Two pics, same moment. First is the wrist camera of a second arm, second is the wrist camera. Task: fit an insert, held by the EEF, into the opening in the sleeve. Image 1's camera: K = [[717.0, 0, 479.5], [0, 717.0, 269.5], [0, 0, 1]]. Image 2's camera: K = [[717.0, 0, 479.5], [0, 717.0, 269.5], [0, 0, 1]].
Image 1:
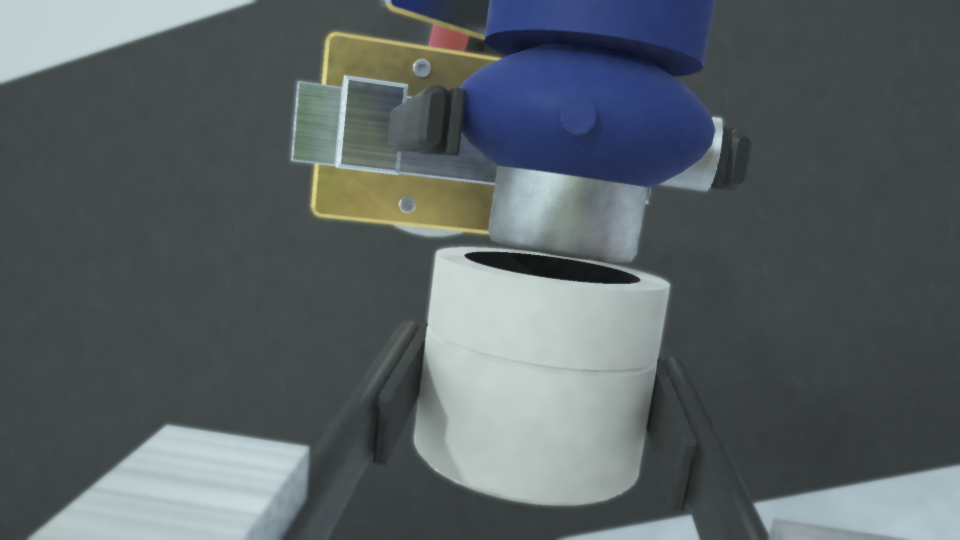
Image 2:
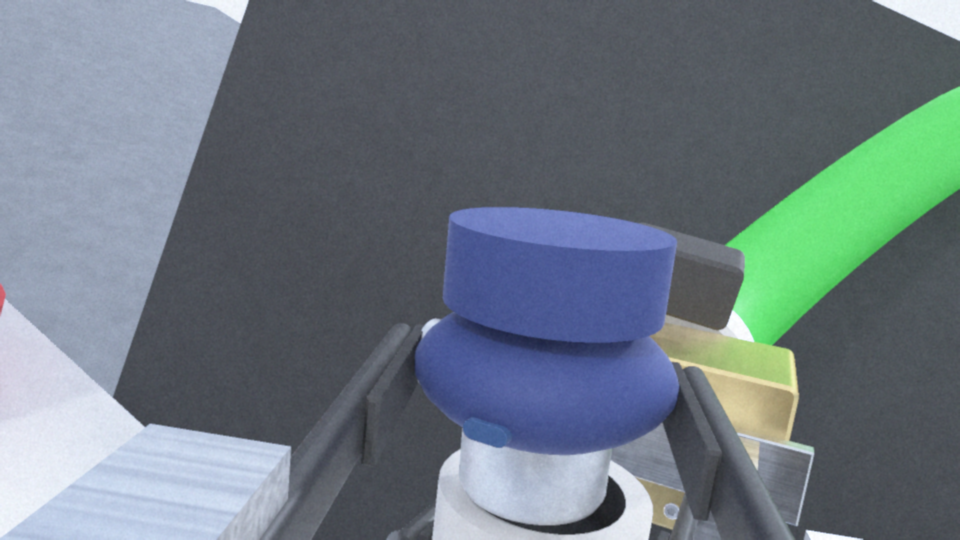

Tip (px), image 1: (560, 249)
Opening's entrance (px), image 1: (551, 266)
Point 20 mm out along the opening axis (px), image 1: (568, 145)
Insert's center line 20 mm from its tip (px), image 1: (579, 132)
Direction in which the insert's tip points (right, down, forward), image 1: [-0.14, 0.98, 0.14]
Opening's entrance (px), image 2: (544, 486)
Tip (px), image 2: (530, 484)
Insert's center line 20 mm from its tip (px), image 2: (543, 377)
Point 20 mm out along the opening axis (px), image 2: (559, 384)
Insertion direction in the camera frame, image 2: [-0.11, 0.97, 0.23]
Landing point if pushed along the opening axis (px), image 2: (529, 497)
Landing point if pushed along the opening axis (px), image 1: (558, 263)
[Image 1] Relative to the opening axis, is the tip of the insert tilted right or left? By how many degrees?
1.0° left
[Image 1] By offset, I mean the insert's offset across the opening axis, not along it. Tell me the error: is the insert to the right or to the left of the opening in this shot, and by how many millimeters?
To the right, 1.1 millimeters
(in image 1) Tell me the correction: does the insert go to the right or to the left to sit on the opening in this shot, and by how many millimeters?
To the left, 1.1 millimeters
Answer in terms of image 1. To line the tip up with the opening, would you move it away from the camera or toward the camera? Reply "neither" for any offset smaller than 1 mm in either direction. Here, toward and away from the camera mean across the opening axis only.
Toward
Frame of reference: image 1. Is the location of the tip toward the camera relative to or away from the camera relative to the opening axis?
Away
